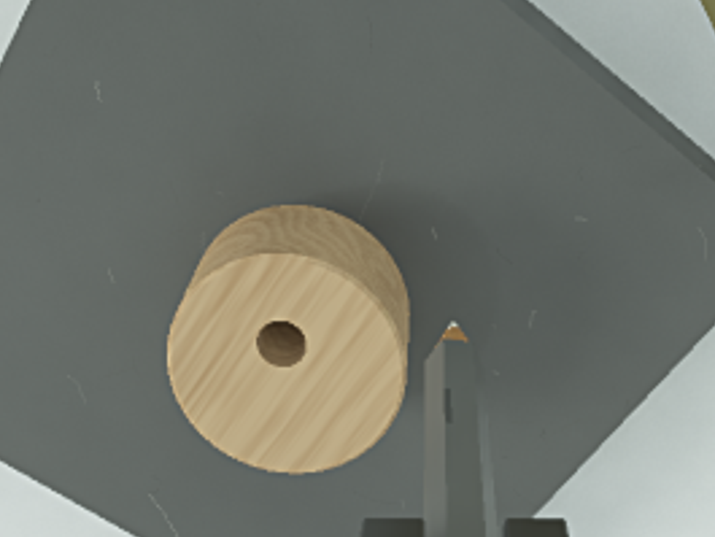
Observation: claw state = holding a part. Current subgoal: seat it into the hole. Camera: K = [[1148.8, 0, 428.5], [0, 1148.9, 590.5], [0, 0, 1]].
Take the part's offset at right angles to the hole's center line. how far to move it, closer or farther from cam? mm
farther, 21.3 mm
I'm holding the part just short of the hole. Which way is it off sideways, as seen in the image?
Right.
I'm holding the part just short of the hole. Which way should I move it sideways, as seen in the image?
Left.
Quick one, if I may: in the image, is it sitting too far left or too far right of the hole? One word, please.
right
